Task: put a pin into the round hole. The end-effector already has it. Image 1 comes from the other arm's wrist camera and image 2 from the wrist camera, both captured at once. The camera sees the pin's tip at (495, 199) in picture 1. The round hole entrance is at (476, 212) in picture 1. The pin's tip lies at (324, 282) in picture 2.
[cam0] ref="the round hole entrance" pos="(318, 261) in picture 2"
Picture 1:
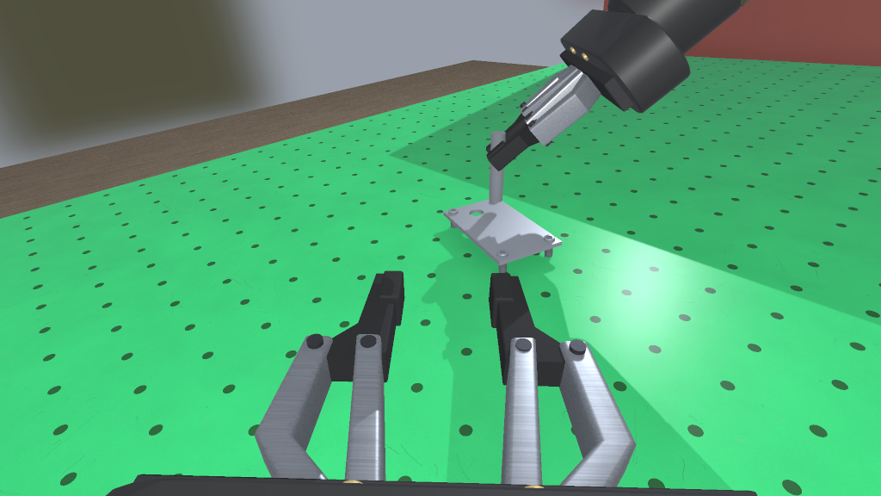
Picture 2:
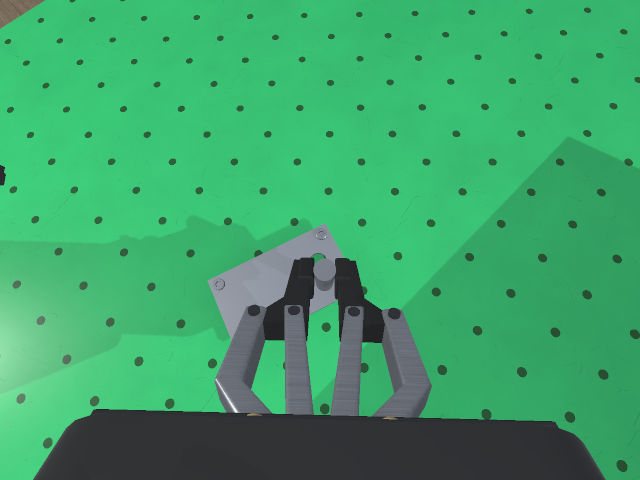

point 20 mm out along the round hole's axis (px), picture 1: (475, 186)
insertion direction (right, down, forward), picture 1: [0.07, 0.86, 0.51]
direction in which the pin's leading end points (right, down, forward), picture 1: [0.02, 0.87, 0.49]
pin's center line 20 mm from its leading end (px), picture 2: (324, 278)
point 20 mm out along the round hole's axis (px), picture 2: (316, 252)
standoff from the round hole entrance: 7.4 mm
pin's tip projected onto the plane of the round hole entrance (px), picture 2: (324, 284)
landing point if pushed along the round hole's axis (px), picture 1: (495, 209)
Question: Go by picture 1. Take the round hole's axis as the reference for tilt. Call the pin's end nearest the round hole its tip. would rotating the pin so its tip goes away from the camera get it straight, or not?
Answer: yes
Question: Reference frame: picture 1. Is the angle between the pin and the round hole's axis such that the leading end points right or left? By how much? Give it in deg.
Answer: left, 3 deg
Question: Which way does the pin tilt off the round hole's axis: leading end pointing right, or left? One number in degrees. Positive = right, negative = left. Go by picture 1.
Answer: -3
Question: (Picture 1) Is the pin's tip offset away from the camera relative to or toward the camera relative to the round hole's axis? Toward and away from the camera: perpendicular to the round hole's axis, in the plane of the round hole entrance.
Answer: away
